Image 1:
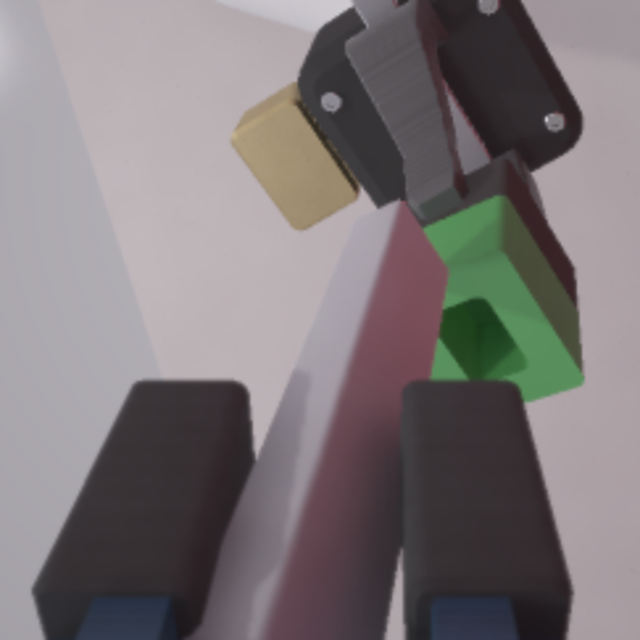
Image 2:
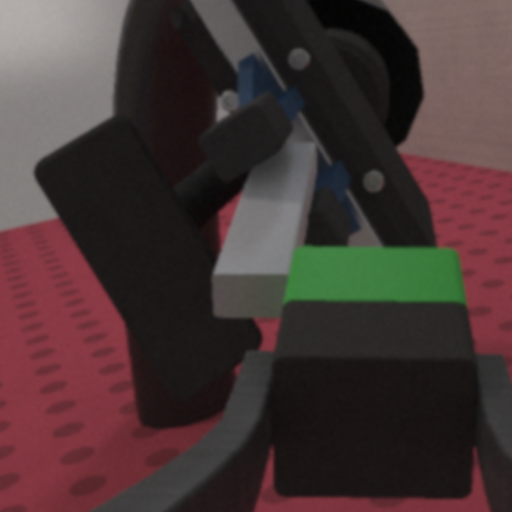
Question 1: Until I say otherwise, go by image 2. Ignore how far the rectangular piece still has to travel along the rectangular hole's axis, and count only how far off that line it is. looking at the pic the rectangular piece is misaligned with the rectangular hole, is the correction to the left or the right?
to the right

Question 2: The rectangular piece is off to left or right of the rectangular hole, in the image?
Left
